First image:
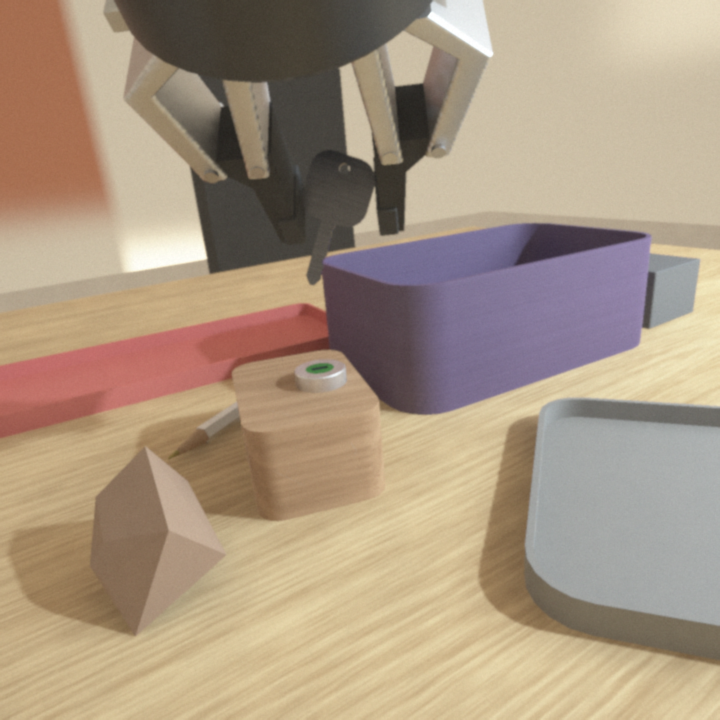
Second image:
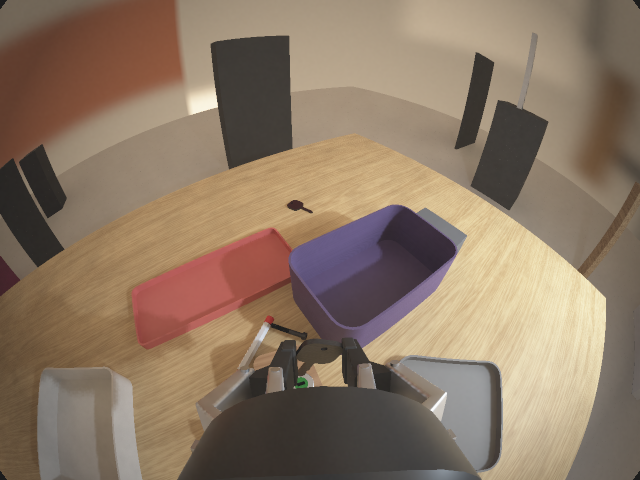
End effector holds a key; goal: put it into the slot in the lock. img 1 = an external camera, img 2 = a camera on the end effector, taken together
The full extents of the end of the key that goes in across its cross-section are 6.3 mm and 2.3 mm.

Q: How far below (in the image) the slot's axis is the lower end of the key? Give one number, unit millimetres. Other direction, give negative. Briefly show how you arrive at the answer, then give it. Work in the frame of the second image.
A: Tip at [299, 374], slot at [301, 383]
Gap along the axis ≈ 36.8 mm
Pushed straight in, it lands at [302, 384]
Its miss has a component of 1.2 px toward the bottom of the picture
Scale that way ≈ 1.07 px/mm
Offset = 1.2 / 1.07 = 1.1 mm
Final answer: 1.1

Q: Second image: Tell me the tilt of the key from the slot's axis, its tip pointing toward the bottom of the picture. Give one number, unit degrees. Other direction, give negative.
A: 9
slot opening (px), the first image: [319, 368]
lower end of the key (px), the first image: [311, 284]
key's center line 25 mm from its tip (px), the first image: [329, 223]
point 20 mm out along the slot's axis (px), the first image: [314, 323]
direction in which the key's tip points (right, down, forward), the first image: [-0.30, 0.93, 0.23]
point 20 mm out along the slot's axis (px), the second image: [299, 378]
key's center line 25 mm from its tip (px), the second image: [311, 361]
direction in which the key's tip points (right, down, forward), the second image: [-0.37, 0.76, 0.53]
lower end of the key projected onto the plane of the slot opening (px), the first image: [321, 369]
